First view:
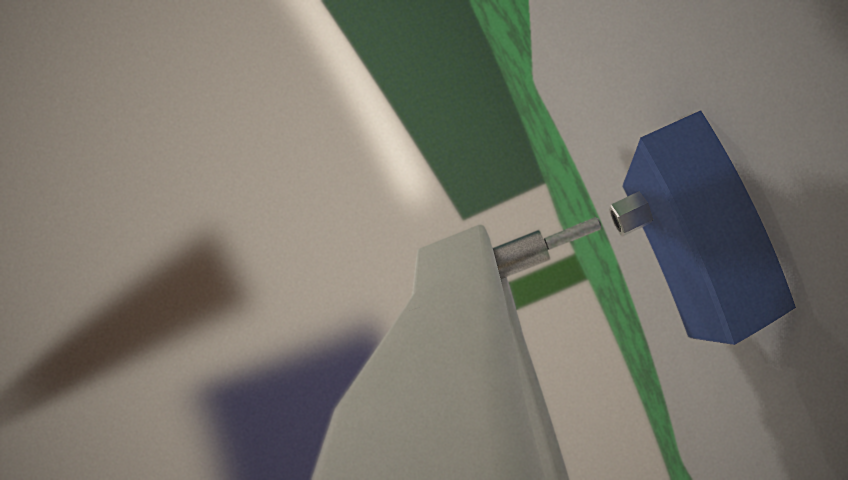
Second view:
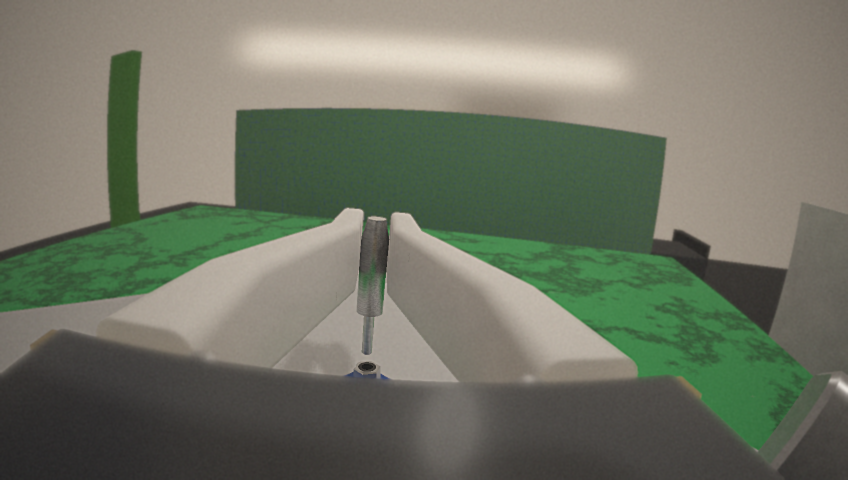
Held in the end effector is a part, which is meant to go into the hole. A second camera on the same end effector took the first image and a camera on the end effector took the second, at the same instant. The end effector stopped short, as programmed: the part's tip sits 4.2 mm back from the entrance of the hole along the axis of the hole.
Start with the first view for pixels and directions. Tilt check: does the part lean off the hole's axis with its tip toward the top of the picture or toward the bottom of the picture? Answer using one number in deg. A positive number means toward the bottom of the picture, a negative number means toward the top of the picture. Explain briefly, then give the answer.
Tip at (599, 222)
30 mm back along its center line: (507, 259)
If it were straight, that would be at (509, 262)
The difference has a component of 3.7 px toward the top of the picture
At about 3.33 px/mm, that's 3.7 / 3.33 = 1.1 mm
Its rear end leans asin(1.1 / 30) = 2° that way, so its tip points toward the bottom of the picture
=> 2

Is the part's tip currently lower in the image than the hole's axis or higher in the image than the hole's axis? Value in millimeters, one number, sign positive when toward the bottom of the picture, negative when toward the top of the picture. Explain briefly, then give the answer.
Tip at (599, 222), hole at (615, 221)
Gap along the axis ≈ 4.2 mm
Pushed straight in, it lands at (611, 216)
Its miss has a component of 5.5 px toward the top of the picture
Scale that way ≈ 3.39 px/mm
Offset = 5.5 / 3.39 = 1.6 mm
=> -1.6

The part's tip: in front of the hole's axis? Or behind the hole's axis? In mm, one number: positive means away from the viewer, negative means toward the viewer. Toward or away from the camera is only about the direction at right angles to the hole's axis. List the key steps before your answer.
The first view: tip at (599, 222), hole at (615, 221)
The second view: tip at (366, 353), hole at (367, 366)
Let g be the gap along the axis, d the offset away from the first view's camera, and s the offset downward in the first view
s ≈ -1.6 mm
In the first view it looks 4.7 mm out along the axis: 0.98 g + 0.21 d = 4.7
In the second view it looks -0.2 mm across the axis (right is positive): -0.54 d - 0.84 s = -0.2
Solving: g = 4.2 mm, d = 2.9 mm
=> 2.9

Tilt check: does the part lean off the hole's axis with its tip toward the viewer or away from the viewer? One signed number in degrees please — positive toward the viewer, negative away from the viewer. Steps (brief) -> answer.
If it were straight, the part would be seen about 80° from end-on
It's seen about 79° from end-on
Its rear end leans 80 - 79 = 1° toward the viewer, so its tip points away from the viewer
=> -1

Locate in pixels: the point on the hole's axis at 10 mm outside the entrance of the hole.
(585, 234)

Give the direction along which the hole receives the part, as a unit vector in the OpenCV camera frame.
[0.89, -0.40, -0.24]

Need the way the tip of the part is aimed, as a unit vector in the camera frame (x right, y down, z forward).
[0.91, -0.37, -0.22]

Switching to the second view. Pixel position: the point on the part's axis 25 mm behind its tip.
(370, 293)

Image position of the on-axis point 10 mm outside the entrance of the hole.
(367, 344)

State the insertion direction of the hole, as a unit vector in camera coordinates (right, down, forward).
[-0.07, 0.97, 0.24]

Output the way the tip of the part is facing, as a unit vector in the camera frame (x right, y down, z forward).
[-0.11, 0.97, 0.24]

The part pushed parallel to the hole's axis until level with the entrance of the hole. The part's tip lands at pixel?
(366, 362)
